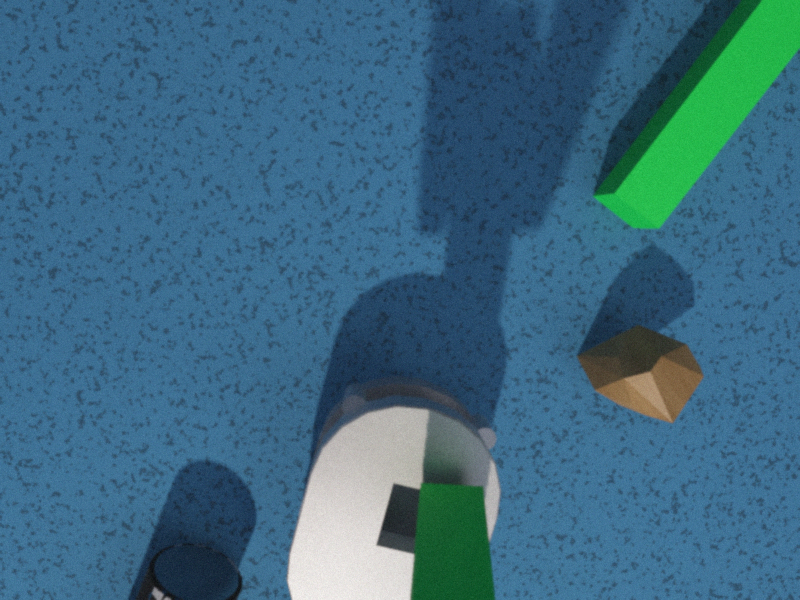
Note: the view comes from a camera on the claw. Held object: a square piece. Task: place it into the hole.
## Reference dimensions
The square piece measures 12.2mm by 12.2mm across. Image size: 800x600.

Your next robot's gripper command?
Tilt the square piece's back end 8° right and 3° to the near side, pivoting on its tip. Turn it 15° clockwise, as seen from its back end. Move the square piece 7.0 mm left and 2.2 mm to the far side. Then guide it straight in.
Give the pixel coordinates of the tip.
(451, 512)
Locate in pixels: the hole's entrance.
(417, 522)
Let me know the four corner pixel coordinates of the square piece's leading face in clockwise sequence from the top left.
(420, 483), (483, 486), (481, 541), (419, 538)
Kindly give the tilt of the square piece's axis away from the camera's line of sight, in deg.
32
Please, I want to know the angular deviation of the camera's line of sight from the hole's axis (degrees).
29
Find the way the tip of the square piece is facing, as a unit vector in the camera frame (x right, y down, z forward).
[0.09, -0.21, 0.97]
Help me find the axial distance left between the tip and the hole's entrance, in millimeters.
3.0
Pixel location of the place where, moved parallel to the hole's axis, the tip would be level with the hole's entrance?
(449, 505)
